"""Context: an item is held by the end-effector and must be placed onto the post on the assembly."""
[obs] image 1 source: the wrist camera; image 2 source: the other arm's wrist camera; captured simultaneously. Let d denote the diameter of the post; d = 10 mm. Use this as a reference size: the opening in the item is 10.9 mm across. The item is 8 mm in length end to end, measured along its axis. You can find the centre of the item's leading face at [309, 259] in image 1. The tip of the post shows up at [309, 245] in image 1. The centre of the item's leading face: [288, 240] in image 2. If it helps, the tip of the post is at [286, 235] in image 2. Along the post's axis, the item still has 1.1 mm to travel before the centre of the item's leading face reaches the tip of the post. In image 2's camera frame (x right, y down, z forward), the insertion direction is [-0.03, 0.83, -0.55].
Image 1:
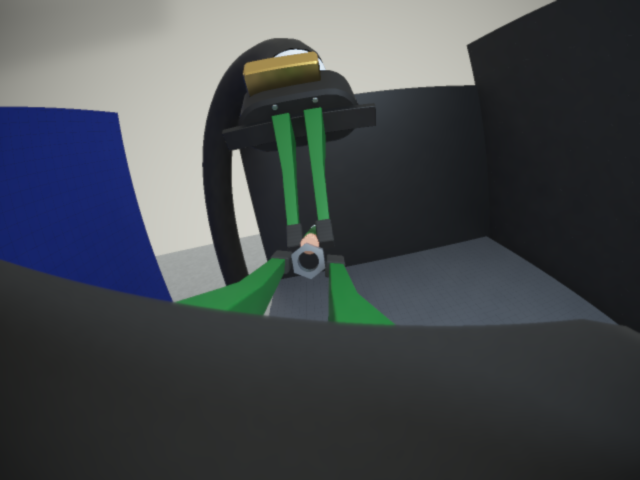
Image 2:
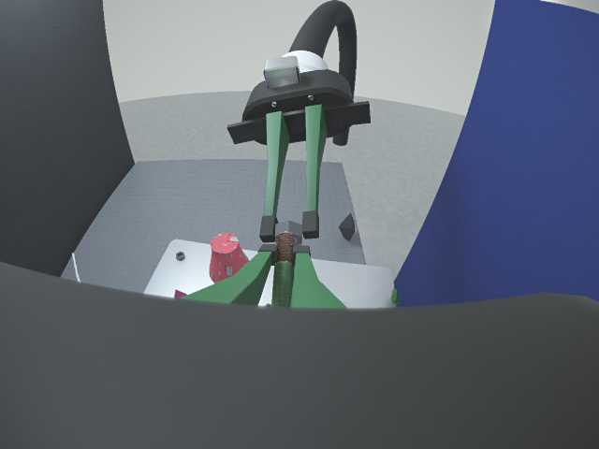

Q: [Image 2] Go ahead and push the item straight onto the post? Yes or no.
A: No. Tilt the item's rear end 2.5° to the far side, pivoting on its leading end. Shift the item 1.5 mm left and 7.1 mm to the near side. Then push it straight on.
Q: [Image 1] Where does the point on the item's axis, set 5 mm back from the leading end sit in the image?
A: [308, 260]
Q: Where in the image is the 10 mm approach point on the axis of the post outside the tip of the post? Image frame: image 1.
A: [308, 248]
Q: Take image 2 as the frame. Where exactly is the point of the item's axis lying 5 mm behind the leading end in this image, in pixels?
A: [289, 233]
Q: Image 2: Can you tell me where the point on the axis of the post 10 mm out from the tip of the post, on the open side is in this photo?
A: [287, 221]
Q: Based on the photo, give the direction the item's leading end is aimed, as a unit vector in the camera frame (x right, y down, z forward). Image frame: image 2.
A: [-0.02, 0.86, -0.52]
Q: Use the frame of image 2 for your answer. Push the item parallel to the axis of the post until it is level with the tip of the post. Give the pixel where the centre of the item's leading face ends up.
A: [288, 242]
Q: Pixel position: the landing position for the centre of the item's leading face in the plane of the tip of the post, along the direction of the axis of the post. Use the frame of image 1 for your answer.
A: [309, 258]
